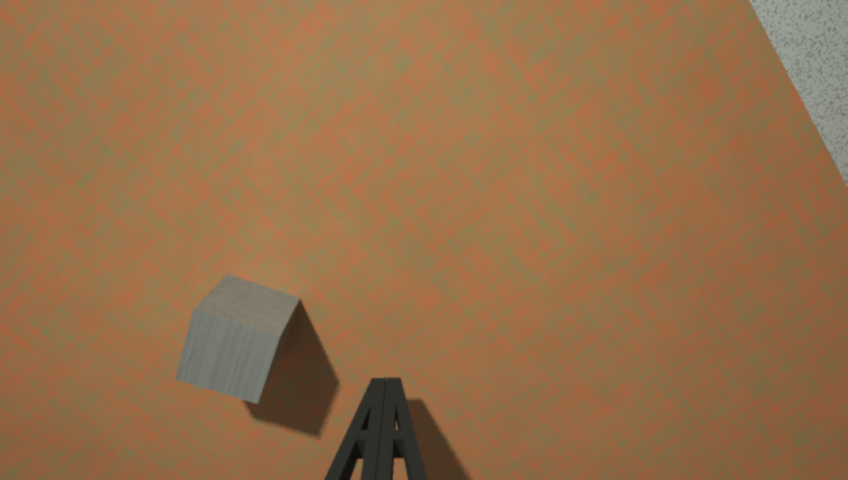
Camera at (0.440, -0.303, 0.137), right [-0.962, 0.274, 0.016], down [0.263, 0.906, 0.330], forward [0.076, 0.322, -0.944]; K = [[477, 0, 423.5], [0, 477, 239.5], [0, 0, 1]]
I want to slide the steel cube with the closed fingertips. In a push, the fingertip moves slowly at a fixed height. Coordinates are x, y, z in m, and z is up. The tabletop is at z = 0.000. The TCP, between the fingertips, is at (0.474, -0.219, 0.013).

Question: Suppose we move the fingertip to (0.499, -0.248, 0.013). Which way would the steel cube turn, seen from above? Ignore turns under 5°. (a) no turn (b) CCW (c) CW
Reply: b
